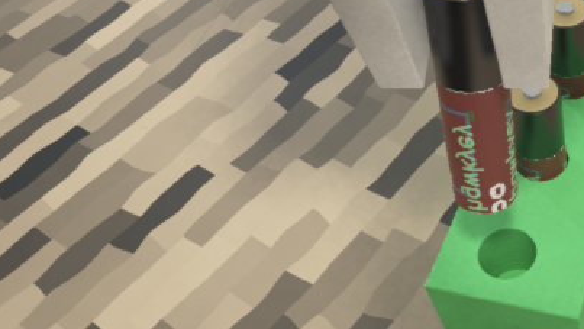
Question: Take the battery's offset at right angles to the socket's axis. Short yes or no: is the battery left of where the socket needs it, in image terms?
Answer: Yes

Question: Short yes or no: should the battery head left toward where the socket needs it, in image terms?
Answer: No

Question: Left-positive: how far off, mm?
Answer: 1.3 mm

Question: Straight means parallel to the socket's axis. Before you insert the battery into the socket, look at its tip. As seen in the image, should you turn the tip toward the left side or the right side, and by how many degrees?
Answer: The right side, 6 degrees

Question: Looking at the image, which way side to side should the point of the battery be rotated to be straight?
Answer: Right

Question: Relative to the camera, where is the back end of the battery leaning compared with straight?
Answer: Away from the camera
